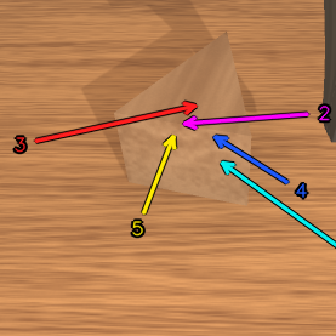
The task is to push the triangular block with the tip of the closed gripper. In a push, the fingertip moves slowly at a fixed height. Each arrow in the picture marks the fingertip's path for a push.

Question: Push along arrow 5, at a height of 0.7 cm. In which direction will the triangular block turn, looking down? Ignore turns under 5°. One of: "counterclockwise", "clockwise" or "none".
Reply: clockwise
